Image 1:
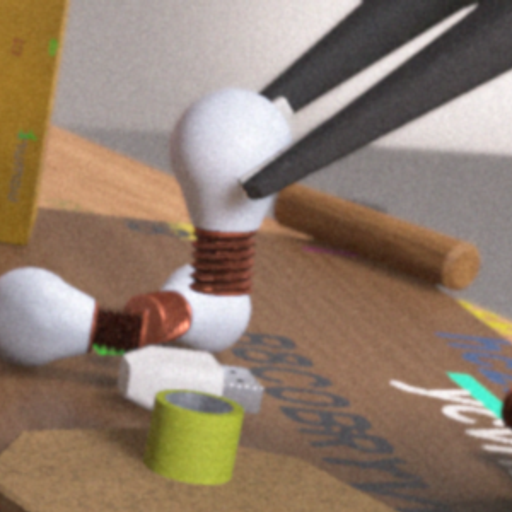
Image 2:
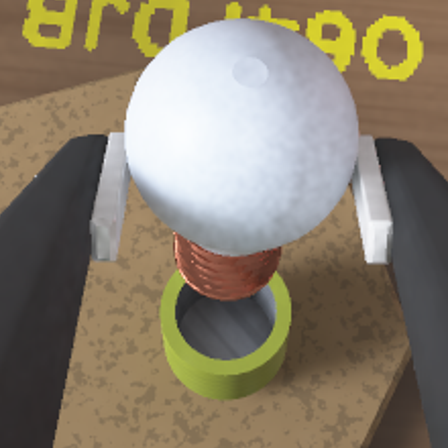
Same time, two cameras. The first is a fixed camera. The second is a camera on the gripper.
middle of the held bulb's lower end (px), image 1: [220, 291]
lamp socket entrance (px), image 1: [199, 402]
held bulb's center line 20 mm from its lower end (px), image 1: [228, 181]
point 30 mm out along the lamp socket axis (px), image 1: [228, 244]
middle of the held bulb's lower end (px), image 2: [226, 253]
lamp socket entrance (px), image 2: [225, 310]
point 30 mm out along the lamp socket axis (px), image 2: [226, 224]
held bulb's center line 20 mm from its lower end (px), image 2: [238, 164]
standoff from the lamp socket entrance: 0.0213 m
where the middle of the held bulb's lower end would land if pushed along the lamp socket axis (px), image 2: [226, 311]
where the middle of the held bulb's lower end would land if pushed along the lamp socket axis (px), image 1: [199, 402]
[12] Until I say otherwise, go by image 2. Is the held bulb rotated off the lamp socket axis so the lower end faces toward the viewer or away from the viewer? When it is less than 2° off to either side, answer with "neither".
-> toward
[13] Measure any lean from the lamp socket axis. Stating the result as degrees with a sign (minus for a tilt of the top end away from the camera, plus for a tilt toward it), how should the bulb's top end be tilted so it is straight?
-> +6°
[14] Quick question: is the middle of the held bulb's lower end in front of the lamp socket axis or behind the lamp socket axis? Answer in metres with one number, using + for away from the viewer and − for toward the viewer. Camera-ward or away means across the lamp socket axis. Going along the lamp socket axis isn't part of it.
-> -0.0001
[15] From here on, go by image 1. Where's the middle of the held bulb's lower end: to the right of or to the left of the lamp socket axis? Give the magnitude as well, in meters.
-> 0.0000 m
